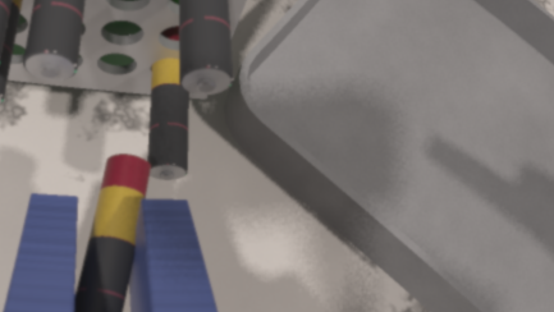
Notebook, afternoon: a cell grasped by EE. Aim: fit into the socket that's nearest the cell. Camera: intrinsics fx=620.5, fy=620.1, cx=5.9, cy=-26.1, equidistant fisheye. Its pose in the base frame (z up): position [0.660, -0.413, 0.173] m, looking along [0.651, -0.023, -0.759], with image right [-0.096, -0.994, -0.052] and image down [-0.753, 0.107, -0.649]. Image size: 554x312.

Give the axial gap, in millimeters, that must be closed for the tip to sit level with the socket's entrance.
34.9 mm
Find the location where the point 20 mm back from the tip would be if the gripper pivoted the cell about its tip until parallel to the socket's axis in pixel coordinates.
(121, 245)
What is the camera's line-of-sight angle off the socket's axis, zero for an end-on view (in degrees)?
55°
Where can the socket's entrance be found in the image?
(122, 33)
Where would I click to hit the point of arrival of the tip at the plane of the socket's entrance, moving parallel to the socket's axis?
(136, 40)
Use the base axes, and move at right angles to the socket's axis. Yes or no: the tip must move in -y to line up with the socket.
no
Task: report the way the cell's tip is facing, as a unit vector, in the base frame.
[0.93, -0.36, -0.05]
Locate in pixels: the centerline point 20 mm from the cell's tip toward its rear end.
(112, 243)
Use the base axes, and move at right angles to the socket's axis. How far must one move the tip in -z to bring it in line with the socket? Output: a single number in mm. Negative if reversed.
-2.5
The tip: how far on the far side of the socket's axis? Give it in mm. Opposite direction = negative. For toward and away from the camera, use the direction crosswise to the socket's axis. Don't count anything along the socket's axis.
2.8
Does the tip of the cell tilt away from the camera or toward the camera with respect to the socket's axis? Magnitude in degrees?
away, 4°
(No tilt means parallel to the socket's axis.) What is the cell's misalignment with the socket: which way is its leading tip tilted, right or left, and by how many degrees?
Right, 6 degrees
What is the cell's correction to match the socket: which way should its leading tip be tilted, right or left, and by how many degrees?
Left, 6 degrees
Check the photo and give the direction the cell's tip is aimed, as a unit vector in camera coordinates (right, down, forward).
[0.27, -0.70, 0.66]
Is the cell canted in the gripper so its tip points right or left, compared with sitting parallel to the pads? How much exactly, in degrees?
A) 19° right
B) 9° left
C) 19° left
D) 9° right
D
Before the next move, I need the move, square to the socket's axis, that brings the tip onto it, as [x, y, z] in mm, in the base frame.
[1.0, 3.9, 2.5]
